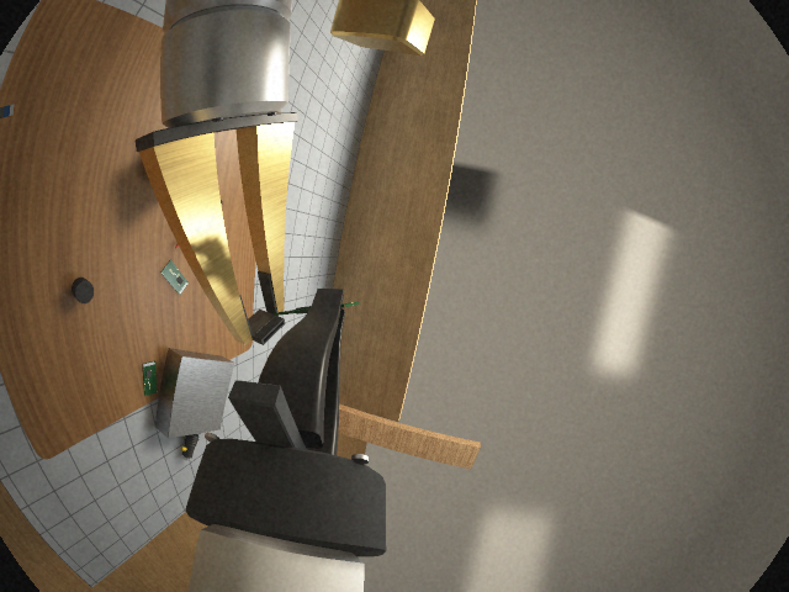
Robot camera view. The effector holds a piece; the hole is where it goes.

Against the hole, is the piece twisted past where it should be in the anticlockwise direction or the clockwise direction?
clockwise
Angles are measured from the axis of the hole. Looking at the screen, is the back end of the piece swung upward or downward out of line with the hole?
upward
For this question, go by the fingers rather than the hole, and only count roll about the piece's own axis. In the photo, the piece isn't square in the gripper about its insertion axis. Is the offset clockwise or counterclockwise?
Clockwise
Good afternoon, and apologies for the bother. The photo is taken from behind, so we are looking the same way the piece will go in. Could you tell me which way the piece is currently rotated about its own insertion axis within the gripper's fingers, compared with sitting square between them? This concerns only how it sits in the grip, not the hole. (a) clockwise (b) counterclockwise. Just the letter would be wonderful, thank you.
a
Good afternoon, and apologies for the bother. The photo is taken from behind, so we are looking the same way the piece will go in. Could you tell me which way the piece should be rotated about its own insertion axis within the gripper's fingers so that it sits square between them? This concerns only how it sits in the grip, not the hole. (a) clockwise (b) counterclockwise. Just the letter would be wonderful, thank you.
b
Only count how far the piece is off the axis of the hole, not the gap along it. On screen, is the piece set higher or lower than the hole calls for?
higher
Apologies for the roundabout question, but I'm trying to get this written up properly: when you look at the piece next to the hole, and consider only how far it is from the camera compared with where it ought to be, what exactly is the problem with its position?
It's too close to the camera
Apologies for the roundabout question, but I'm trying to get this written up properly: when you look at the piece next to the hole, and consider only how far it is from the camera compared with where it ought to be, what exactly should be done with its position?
Move it farther from the camera
